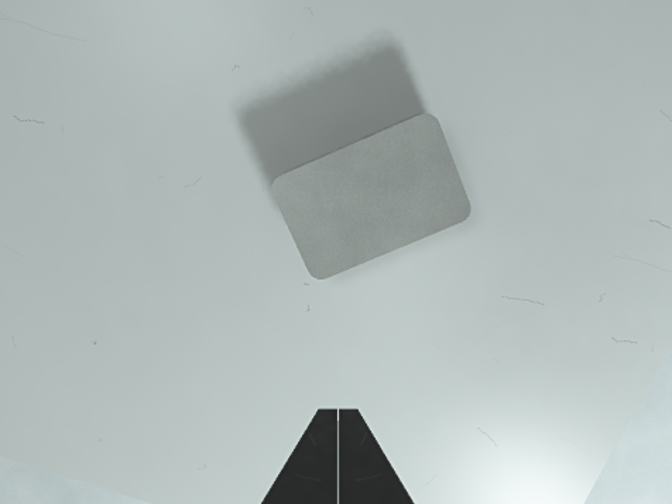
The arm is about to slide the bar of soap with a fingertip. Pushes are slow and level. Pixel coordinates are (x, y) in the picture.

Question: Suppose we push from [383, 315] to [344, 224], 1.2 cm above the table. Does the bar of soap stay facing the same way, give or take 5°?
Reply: No
